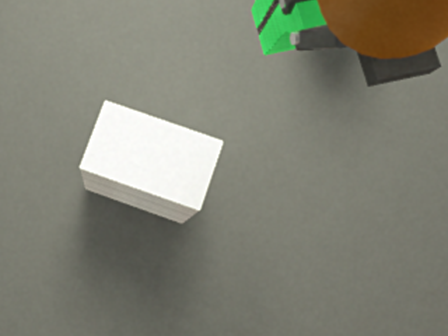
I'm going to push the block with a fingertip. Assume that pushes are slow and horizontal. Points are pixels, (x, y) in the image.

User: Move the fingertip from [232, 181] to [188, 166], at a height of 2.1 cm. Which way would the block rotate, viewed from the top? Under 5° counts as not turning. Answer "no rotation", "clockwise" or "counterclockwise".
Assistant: counterclockwise
